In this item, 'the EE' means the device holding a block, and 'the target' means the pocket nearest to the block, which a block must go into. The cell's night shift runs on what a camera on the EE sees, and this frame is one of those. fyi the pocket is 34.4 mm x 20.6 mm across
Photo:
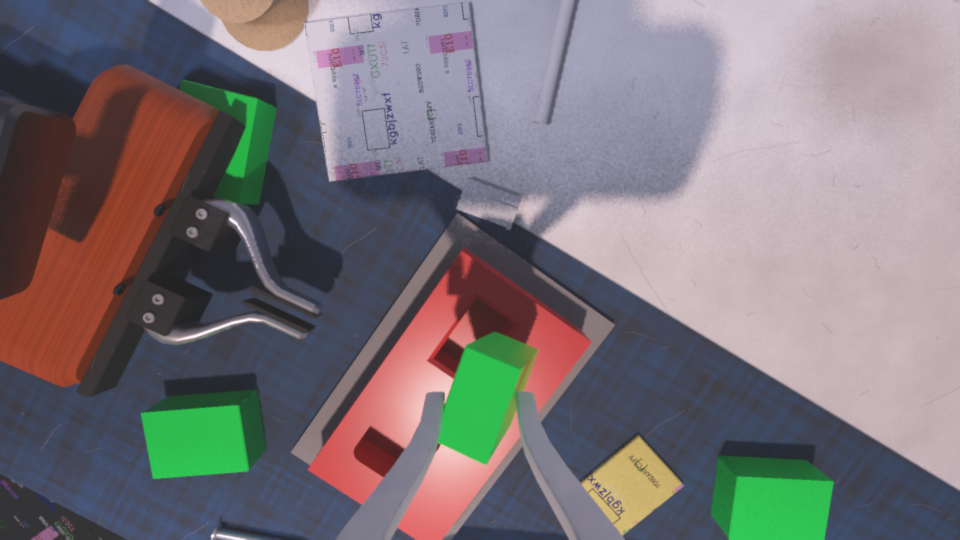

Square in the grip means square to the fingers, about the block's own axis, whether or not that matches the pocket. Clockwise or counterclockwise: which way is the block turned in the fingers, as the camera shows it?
clockwise

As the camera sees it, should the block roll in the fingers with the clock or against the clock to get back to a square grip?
against the clock

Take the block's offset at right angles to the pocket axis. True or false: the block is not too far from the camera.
False

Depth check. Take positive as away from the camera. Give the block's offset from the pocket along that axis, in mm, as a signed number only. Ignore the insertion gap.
+10

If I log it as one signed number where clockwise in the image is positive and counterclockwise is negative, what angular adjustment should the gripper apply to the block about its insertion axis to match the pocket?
16°

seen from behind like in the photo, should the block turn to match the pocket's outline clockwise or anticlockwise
clockwise

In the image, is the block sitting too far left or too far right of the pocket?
Right

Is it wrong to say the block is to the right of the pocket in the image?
No

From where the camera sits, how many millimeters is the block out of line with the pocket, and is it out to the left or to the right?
12 mm, to the right

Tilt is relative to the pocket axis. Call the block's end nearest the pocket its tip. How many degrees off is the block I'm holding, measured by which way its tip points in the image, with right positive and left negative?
13°

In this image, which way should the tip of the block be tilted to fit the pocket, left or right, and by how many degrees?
Left, 13 degrees

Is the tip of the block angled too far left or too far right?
Too far right

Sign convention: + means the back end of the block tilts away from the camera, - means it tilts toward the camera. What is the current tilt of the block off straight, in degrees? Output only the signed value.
-10

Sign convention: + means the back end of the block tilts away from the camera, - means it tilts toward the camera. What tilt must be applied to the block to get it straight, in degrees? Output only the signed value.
+10

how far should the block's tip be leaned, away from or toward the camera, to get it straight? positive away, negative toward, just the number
-10°
